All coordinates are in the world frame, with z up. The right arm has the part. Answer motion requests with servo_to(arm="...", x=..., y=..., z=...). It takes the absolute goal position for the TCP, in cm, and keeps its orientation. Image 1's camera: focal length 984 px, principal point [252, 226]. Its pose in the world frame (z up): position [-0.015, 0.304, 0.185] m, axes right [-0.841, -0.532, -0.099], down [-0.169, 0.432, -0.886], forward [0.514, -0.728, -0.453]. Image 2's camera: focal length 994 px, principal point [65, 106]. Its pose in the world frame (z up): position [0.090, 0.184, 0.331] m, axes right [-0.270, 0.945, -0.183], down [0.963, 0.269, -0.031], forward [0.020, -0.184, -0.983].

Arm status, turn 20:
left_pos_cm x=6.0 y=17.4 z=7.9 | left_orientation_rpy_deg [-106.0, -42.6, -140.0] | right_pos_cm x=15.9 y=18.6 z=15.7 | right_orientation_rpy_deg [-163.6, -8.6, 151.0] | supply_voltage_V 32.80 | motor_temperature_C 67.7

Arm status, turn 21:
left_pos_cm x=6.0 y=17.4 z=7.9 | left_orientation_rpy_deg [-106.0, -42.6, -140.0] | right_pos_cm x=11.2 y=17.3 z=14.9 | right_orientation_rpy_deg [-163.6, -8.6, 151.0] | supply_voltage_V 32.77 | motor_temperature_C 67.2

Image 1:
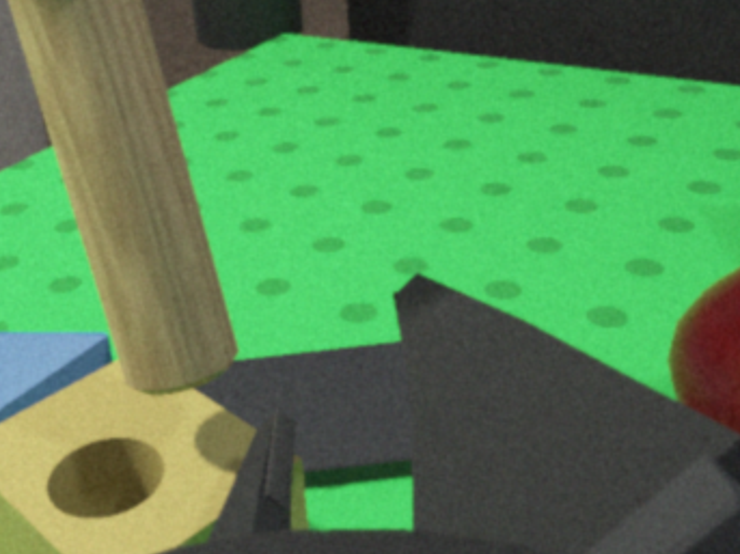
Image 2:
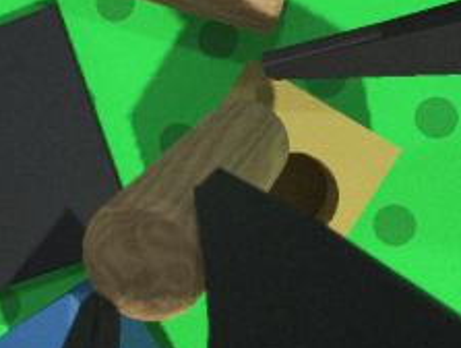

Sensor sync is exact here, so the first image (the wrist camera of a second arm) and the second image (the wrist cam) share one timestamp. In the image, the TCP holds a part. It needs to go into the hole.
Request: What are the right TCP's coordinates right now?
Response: x=11.2 y=17.3 z=14.9
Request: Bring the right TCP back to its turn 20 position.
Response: servo_to(arm="right", x=15.9, y=18.6, z=15.7)
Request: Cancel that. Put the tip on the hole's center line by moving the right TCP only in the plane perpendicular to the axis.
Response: servo_to(arm="right", x=12.2, y=18.9, z=14.9)
